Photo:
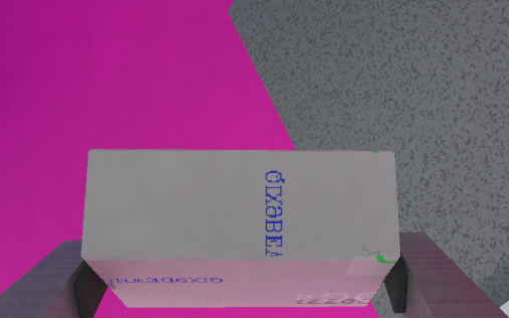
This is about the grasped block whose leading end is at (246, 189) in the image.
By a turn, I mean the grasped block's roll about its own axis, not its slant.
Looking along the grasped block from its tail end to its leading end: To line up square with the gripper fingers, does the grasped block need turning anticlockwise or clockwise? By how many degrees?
2° anticlockwise
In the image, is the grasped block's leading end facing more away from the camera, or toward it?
Away
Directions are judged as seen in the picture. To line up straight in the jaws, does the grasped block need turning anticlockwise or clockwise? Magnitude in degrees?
2° anticlockwise
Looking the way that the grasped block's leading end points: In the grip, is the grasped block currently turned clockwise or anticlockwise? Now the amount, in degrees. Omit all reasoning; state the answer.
2° clockwise
